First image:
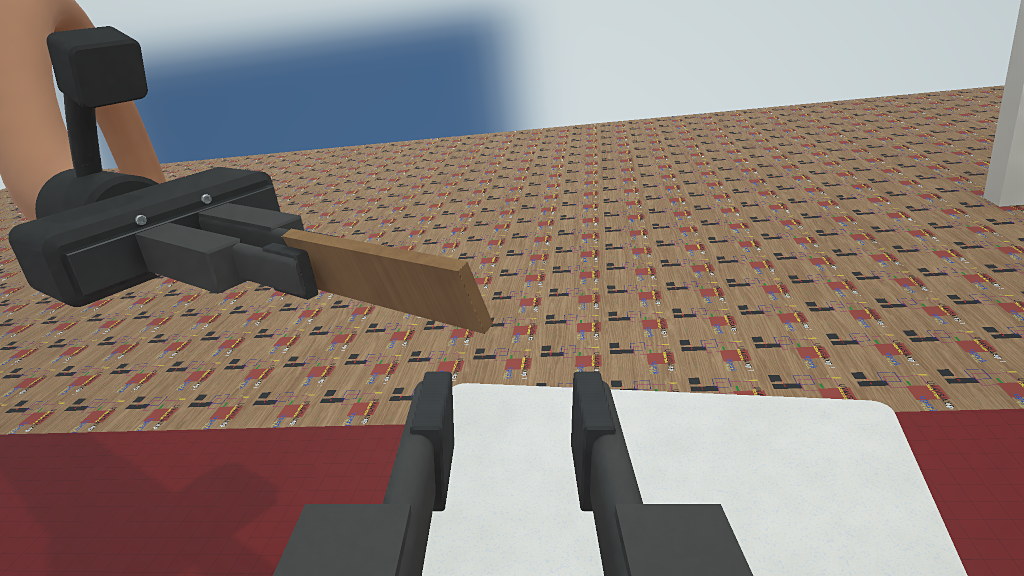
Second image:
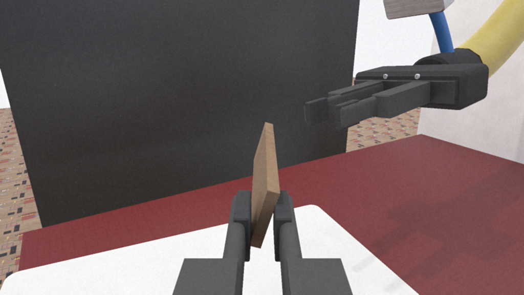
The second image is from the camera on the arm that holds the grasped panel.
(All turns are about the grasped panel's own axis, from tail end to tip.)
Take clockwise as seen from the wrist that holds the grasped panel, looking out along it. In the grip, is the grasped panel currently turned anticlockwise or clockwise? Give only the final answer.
clockwise

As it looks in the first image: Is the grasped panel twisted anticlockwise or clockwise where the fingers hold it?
anticlockwise
